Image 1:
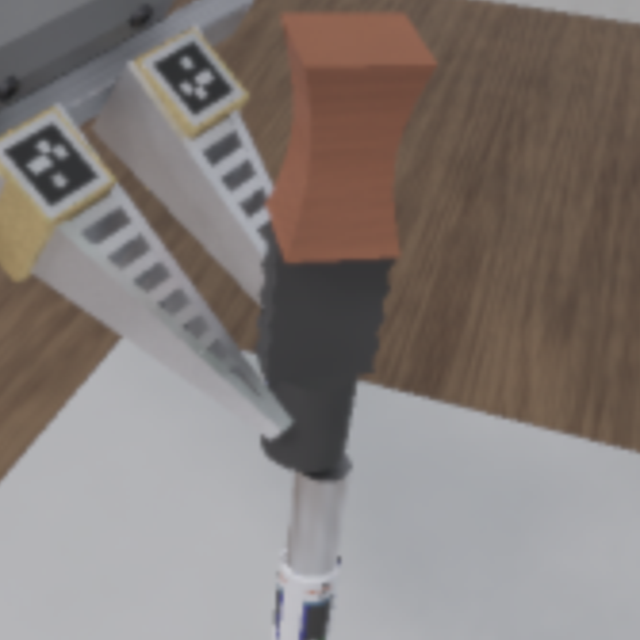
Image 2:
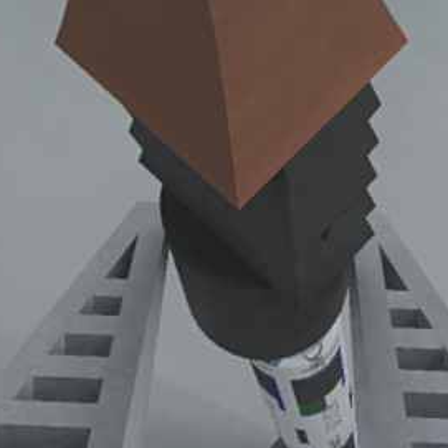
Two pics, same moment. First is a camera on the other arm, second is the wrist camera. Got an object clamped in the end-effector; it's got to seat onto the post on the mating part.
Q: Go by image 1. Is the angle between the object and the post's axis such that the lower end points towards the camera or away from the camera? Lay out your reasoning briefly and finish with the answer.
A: If it were straight, the object would be seen about 51° from end-on
It's seen about 48° from end-on
Its tail end leans 51 - 48 = 3° towards the camera, so its lower end points away from the camera
Final answer: Away
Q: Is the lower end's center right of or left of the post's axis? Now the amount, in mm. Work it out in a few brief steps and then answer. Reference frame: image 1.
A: Lower end at (303, 443), post at (323, 463)
Gap along the axis ≈ 2.5 mm
Pushed straight on, it lands at (302, 453)
Its miss has a component of 22.4 px left
Scale that way ≈ 4.85 px/mm
Offset = 22.4 / 4.85 = 4.6 mm
Final answer: Left, 4.6 mm
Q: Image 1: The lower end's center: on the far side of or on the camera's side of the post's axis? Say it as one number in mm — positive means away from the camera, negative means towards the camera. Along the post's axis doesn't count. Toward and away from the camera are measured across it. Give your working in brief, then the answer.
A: Image 1: lower end at (303, 443), post at (323, 463)
Image 2: lower end at (266, 278), post at (267, 238)
Let g be the gap along the axis, d the offset away from image 1's camera, and s the offset to the right in image 1
s ≈ -4.6 mm
In image 1 it looks 3.5 mm out along the axis: 0.77 g + 0.64 d + 0.01 s = 3.5
In image 2 it looks -1.3 mm across the axis (right is positive): -0.97 d - 0.26 s = -1.3
Solving: g = 2.5 mm, d = 2.6 mm
Final answer: 2.6
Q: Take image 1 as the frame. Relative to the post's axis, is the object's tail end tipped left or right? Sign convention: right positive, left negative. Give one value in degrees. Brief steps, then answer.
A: Lower end at (303, 443)
50 mm back along its center line: (332, 225)
If it were straight, that would be at (328, 217)
The difference has a component of 4.9 px right
At about 5.86 px/mm, that's 4.9 / 5.86 = 0.8 mm
Its tail end leans asin(0.8 / 50) = 1° that way, so its lower end points left
Final answer: 1
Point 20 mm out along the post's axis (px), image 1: (333, 383)
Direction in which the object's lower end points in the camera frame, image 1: [-0.06, 0.65, 0.76]
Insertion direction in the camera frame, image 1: [-0.05, 0.69, 0.72]
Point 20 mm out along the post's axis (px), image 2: (249, 168)
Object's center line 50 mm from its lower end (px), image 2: (228, 36)
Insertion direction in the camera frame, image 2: [0.10, 0.56, 0.82]
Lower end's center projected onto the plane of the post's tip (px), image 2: (268, 285)
